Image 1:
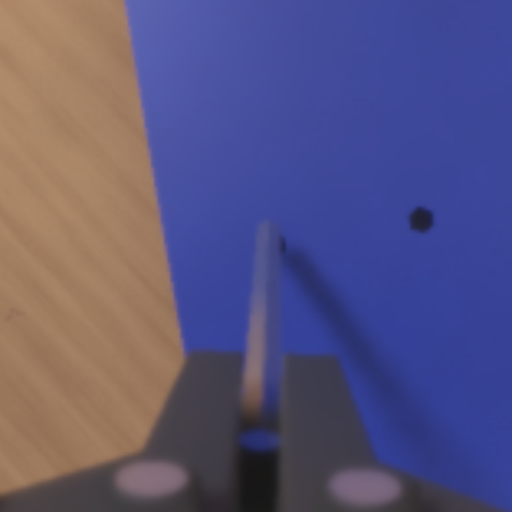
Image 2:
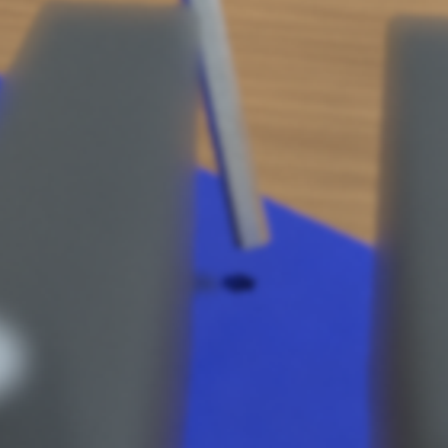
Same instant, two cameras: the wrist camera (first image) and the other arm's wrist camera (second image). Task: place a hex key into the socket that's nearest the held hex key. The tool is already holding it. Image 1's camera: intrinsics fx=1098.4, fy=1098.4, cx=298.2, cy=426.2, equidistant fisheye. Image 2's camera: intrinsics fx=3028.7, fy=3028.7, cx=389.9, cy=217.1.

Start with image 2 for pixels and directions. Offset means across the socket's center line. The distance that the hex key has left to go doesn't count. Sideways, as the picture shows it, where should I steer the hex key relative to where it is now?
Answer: Further left
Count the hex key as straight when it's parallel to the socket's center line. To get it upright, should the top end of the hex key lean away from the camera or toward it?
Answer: toward
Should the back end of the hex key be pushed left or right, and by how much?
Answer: Right, 13.9°
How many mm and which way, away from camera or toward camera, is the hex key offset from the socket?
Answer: 1.1 mm toward the camera.
